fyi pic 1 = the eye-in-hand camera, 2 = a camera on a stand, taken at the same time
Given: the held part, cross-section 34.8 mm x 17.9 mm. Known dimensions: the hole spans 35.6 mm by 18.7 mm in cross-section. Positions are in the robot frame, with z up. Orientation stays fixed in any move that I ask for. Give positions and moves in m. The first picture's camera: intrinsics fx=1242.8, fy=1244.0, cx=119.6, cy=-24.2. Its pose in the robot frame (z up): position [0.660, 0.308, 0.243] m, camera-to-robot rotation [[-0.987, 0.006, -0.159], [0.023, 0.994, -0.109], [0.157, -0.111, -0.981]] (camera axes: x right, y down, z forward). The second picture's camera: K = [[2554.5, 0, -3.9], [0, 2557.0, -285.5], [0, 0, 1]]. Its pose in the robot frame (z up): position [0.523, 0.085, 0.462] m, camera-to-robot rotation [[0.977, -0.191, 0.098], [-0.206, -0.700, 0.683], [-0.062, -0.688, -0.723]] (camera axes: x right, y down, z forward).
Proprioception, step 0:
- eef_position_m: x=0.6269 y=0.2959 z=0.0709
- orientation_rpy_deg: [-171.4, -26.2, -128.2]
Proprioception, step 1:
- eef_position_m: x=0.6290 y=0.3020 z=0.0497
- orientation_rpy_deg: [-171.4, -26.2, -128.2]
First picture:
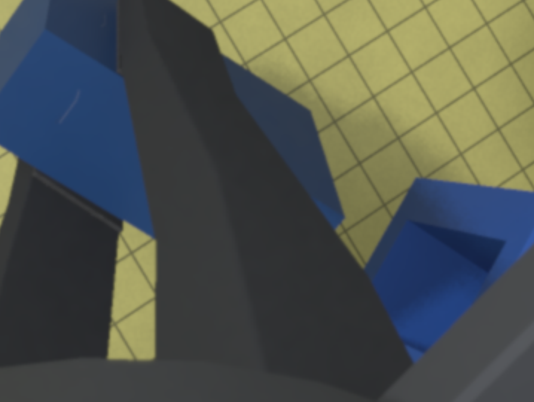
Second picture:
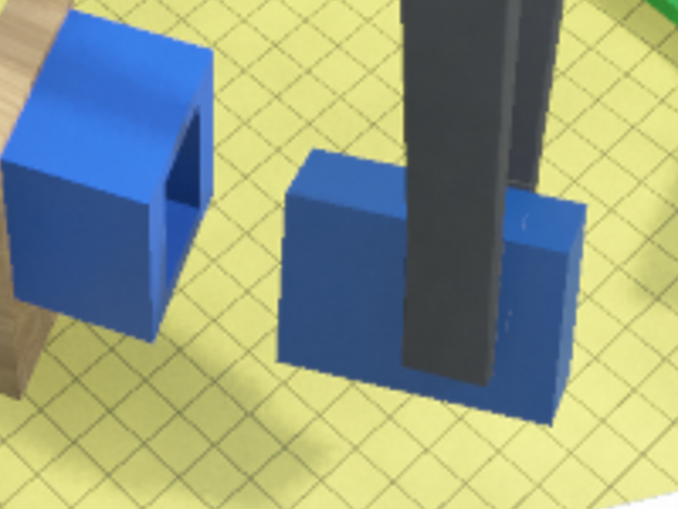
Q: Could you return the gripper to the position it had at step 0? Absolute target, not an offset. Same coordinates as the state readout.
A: x=0.6269 y=0.2959 z=0.0709
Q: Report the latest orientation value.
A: [-171.4, -26.2, -128.2]
